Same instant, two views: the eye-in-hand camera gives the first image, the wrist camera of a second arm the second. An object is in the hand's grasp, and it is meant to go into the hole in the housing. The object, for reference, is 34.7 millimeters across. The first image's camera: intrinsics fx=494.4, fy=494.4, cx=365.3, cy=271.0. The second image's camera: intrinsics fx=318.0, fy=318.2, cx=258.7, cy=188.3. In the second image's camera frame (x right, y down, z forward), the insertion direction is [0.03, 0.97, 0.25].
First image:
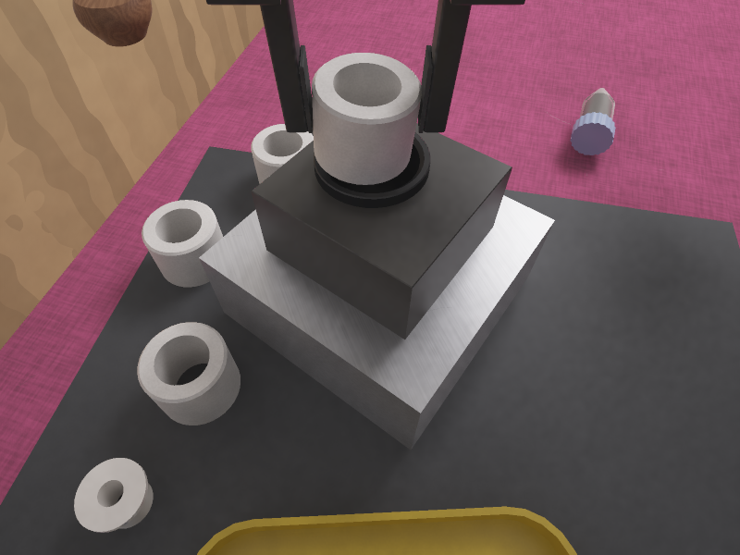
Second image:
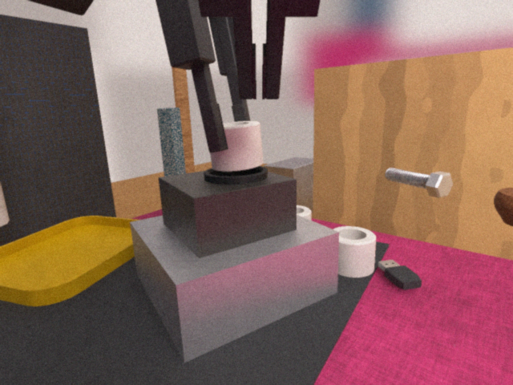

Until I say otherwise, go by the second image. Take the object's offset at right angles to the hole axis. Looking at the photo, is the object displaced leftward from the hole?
No
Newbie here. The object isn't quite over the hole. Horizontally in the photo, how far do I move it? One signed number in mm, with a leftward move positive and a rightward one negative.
+1.4 mm
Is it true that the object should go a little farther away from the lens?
No
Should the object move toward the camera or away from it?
toward
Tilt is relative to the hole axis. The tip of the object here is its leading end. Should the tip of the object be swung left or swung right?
It should be swung left.
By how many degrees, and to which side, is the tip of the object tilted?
4° to the right
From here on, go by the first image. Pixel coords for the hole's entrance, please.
(372, 155)
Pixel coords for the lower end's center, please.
(362, 148)
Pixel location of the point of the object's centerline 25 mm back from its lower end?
(367, 89)
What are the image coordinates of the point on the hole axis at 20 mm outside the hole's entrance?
(372, 108)
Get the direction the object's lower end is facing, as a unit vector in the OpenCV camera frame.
[-0.06, 0.54, 0.84]
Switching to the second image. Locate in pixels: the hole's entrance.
(235, 170)
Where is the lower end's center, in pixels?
(237, 164)
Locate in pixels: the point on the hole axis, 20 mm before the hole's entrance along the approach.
(234, 140)
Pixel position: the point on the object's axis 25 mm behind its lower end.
(233, 127)
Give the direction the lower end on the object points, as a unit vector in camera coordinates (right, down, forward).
[0.09, 0.95, 0.29]
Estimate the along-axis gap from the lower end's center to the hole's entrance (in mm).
3.1 mm
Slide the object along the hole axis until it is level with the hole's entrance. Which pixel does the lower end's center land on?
(237, 169)
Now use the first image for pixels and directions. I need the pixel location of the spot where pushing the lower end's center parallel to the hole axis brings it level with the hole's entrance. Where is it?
(362, 155)
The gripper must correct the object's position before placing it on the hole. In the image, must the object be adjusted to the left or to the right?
To the right
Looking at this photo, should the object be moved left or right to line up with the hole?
It should be moved right.
